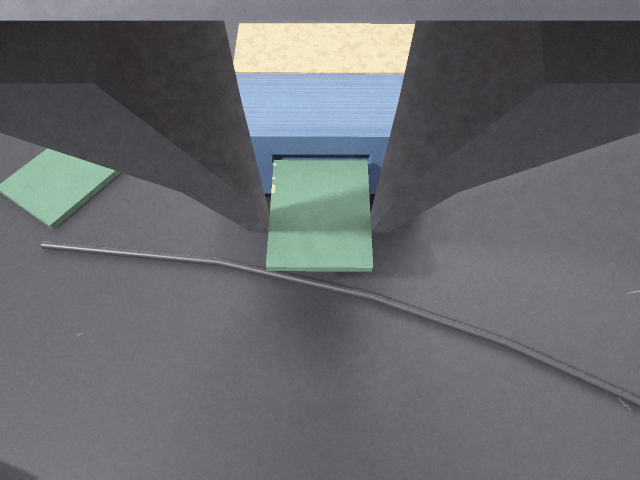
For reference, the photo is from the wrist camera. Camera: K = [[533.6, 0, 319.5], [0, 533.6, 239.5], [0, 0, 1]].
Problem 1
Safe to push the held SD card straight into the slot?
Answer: Yes. It's lined up and straight, so guide it straight in.

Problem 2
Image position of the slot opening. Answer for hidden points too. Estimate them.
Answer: (321, 159)

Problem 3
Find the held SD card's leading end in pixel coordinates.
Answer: (320, 162)

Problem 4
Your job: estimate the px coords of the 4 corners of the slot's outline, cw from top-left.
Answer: (273, 155), (369, 155), (369, 163), (274, 163)

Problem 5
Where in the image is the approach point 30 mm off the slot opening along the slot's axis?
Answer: (320, 257)

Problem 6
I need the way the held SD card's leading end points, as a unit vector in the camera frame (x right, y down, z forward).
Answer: [0.01, -0.83, 0.56]

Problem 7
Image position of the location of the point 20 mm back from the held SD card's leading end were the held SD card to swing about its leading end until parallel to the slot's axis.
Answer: (320, 225)

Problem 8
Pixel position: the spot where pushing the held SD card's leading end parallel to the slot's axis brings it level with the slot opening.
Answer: (320, 158)
